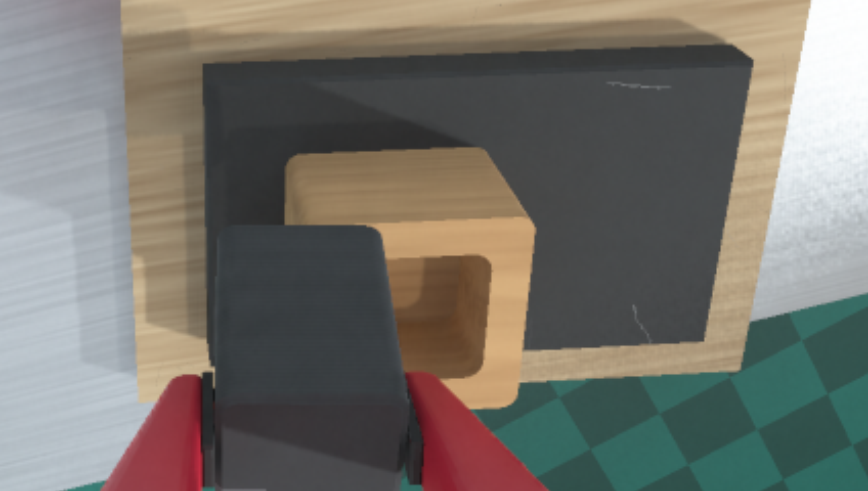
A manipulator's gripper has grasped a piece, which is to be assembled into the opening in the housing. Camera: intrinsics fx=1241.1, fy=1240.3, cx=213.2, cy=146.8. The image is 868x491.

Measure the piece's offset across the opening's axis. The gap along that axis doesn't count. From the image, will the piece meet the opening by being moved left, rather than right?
No
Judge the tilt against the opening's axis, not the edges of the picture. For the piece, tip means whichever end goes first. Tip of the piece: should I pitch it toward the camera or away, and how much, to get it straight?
Away, 8°
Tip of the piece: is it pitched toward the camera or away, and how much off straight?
Toward, 8°
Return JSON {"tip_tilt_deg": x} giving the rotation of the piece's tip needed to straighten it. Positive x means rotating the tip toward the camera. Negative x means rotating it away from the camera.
{"tip_tilt_deg": -8}
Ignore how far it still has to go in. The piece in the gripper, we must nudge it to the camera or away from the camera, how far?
Away from the camera, 21.6 mm.
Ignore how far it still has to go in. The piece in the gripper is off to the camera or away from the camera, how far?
To the camera, 21.6 mm.
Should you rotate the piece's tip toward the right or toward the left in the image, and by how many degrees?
Toward the left, 8°
